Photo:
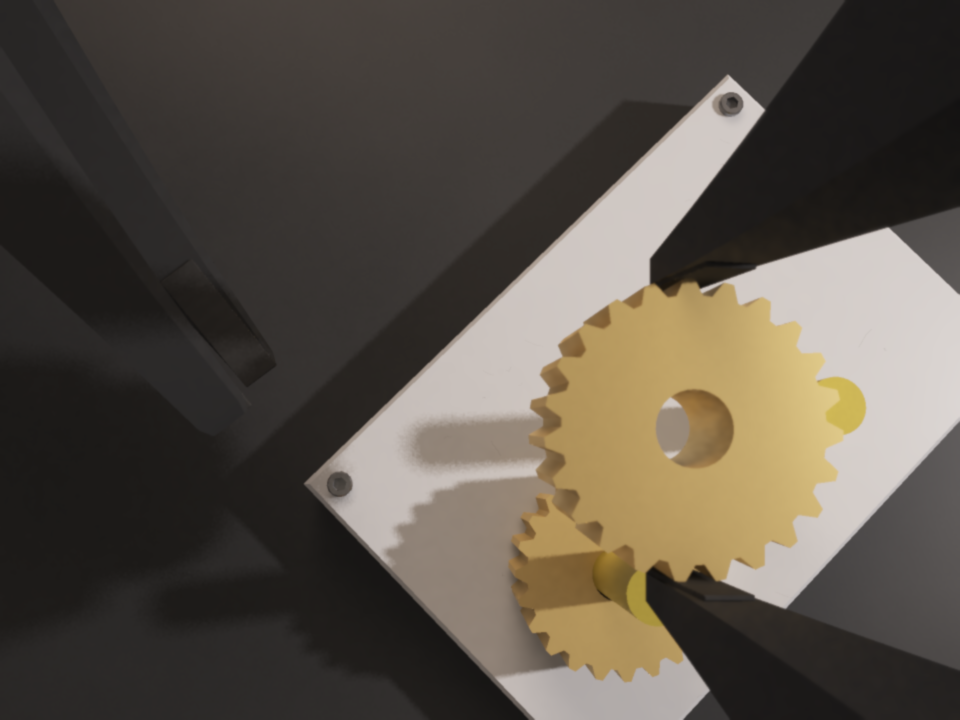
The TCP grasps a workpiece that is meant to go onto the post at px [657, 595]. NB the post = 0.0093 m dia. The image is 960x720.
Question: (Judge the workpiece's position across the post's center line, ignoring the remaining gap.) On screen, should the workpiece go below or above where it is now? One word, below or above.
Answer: below

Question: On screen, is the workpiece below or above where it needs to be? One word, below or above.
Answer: above

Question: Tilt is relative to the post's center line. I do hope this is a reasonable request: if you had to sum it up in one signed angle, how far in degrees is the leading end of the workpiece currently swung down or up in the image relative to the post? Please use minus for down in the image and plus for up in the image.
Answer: +4°

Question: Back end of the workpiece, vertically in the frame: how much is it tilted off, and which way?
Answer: 4°, down
